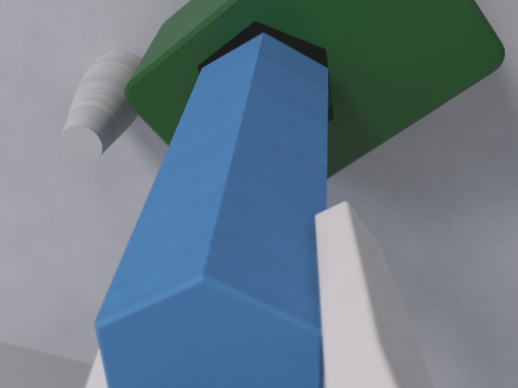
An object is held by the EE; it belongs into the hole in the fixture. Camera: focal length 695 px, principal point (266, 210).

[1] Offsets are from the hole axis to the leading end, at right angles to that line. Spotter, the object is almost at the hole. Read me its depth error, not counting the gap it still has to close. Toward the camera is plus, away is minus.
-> -1.1 mm
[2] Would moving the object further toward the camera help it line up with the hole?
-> Yes
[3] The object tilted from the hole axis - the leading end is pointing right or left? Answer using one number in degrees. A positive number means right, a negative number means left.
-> 1
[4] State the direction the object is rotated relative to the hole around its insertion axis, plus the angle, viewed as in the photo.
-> clockwise, 7°
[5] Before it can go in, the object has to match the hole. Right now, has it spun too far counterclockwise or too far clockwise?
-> clockwise
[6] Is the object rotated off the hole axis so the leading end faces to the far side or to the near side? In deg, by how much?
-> near side, 1°
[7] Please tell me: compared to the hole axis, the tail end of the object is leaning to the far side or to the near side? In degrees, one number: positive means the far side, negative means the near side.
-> 1
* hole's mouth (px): (266, 92)
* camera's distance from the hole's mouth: 19.0 cm
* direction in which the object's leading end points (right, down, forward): [0.08, -0.54, 0.84]
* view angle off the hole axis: 23°
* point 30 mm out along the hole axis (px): (259, 142)
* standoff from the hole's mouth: 3.1 mm
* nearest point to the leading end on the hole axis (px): (266, 97)
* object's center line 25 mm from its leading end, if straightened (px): (259, 143)
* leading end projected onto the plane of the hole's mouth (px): (266, 96)
